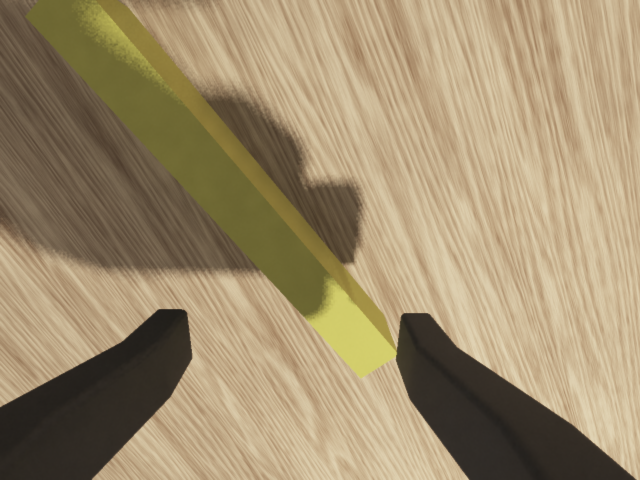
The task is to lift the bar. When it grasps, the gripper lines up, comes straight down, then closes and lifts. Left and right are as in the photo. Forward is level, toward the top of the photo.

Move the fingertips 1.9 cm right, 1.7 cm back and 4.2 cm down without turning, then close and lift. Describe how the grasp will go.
It's held firmly, and lifts cleanly.

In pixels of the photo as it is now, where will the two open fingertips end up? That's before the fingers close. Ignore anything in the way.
(271, 312) and (415, 314)

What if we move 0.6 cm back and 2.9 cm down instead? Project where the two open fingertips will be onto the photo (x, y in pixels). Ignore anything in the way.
(218, 305) and (380, 308)

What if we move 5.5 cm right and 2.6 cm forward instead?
(367, 258) and (590, 262)
